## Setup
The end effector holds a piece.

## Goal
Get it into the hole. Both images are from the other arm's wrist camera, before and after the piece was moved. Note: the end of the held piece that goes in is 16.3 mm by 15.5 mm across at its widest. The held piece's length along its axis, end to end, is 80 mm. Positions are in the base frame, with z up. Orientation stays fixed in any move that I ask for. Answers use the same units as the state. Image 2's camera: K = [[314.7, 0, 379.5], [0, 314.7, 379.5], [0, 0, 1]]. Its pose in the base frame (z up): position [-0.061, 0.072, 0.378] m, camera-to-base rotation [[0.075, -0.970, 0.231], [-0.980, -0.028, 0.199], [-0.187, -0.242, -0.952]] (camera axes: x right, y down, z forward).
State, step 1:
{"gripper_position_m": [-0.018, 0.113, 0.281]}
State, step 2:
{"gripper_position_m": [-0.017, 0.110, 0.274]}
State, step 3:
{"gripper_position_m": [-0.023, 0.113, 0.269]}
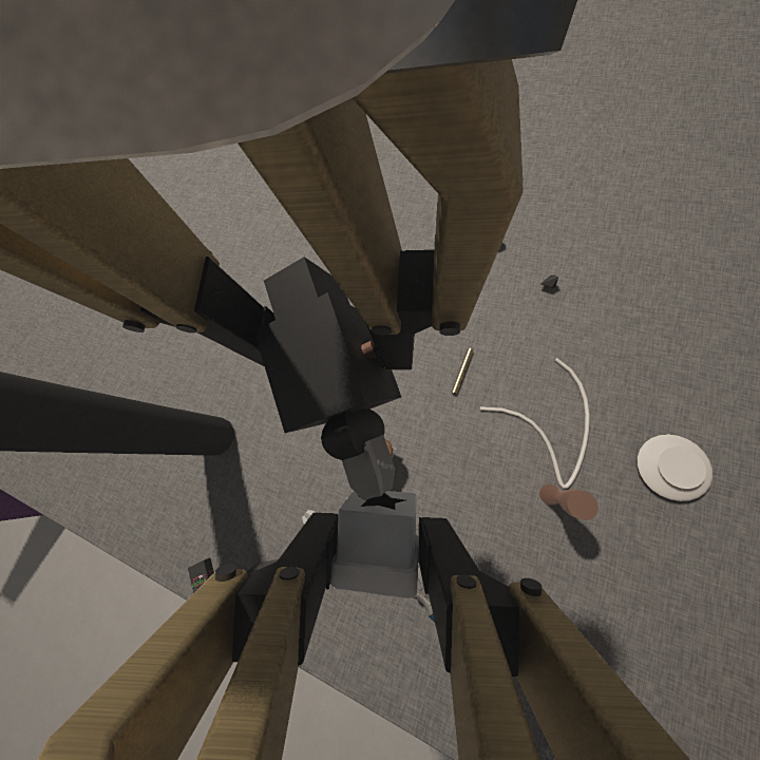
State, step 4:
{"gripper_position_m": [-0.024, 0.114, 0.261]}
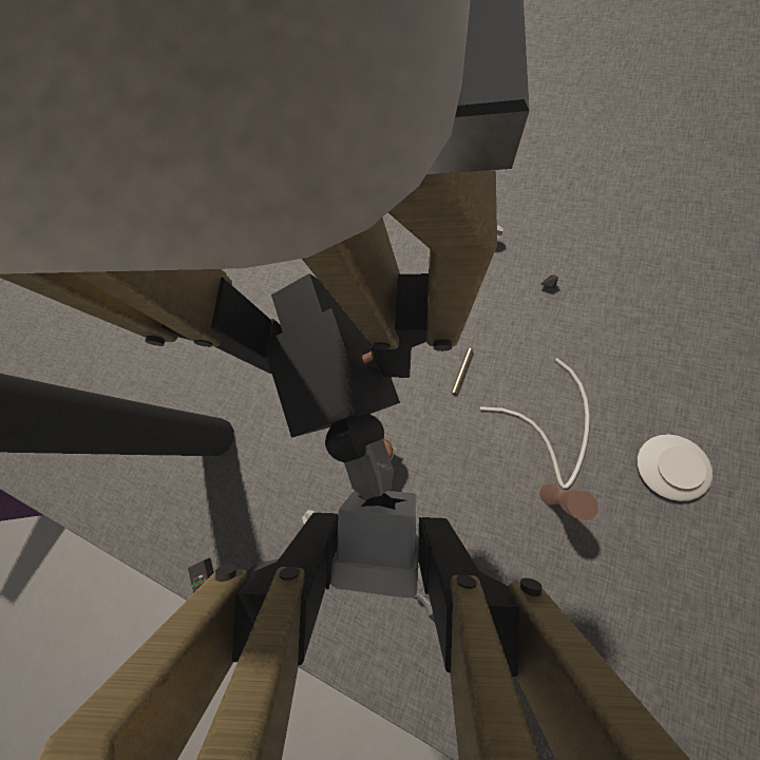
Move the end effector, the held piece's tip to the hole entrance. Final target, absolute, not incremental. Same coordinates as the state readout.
[-0.026, 0.112, 0.261]

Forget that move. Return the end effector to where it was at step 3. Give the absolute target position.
[-0.023, 0.113, 0.269]
